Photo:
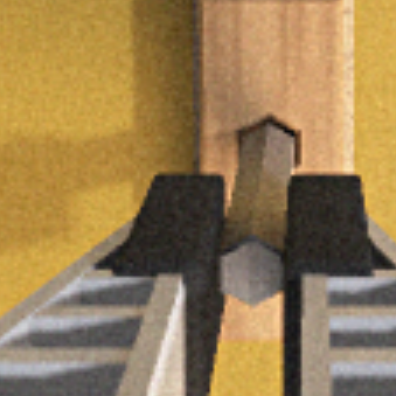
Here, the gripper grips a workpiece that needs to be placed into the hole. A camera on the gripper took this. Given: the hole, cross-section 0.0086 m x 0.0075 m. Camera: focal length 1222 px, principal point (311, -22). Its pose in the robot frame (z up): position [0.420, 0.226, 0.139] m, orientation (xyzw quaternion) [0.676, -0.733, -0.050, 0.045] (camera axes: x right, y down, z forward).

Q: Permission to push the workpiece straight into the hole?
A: Yes. It's lined up and straight, so push it straight in.

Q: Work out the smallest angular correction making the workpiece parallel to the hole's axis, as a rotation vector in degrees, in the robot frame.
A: [0, 0, 0]

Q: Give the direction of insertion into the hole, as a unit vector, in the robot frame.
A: [0.00, 0.00, -1.00]

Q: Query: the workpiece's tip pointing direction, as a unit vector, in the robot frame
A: [0.00, 0.00, -1.00]

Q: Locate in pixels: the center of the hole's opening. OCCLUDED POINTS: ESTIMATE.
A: (268, 148)

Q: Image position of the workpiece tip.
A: (269, 150)

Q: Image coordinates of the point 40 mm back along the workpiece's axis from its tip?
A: (254, 256)

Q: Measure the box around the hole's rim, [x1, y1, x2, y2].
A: [241, 119, 296, 177]

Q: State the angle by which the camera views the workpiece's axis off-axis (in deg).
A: 15.9 degrees

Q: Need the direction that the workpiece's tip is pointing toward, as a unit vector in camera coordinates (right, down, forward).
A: [0.00, -0.14, 0.99]

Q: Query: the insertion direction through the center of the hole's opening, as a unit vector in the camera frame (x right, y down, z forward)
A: [0.00, -0.13, 0.99]

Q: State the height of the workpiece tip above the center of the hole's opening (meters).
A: 0.000 m

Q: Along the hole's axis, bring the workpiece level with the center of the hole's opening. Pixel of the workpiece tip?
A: (269, 150)

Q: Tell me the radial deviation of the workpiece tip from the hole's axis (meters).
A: 0.000 m
